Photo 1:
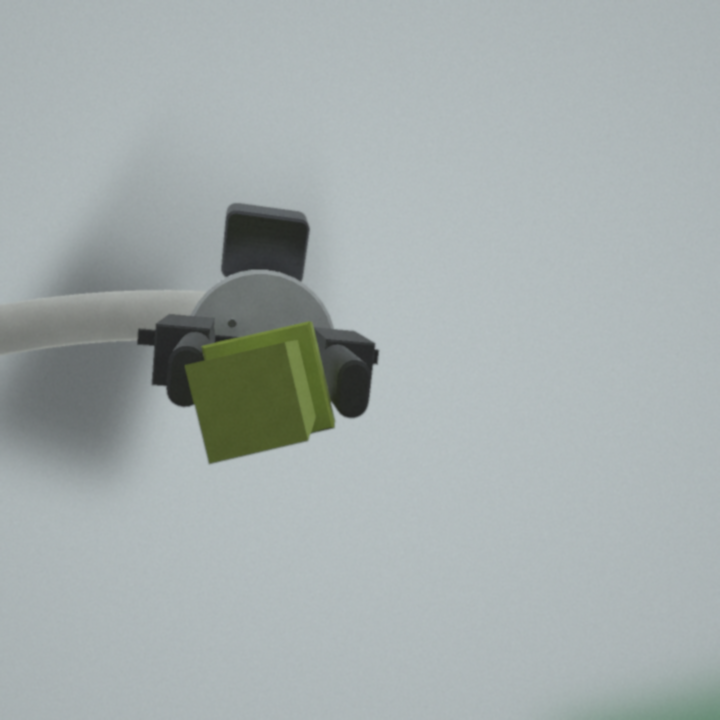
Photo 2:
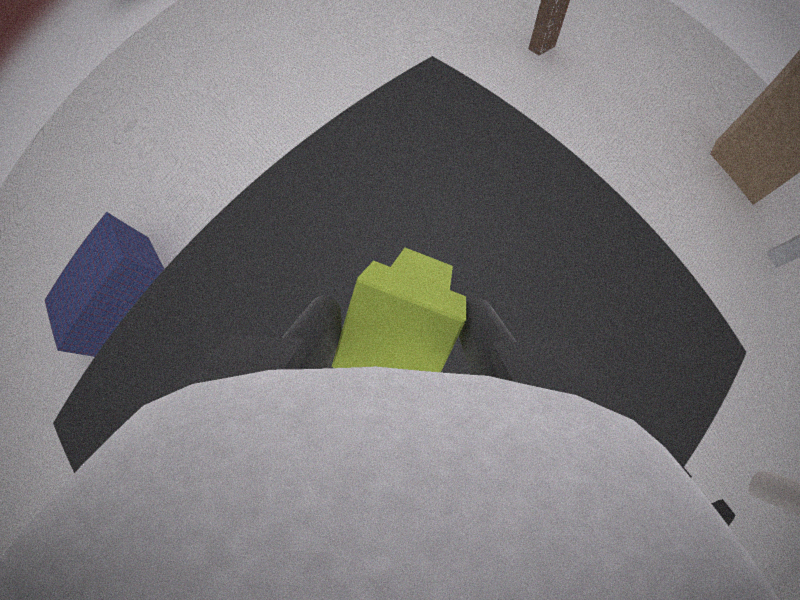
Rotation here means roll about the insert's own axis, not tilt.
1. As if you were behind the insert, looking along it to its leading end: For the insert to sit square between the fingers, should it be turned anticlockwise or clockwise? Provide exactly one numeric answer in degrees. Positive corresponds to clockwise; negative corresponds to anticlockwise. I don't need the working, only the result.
-18

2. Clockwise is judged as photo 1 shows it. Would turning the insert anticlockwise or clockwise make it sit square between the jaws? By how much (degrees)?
18 degrees clockwise

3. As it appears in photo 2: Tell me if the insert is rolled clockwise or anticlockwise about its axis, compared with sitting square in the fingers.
clockwise
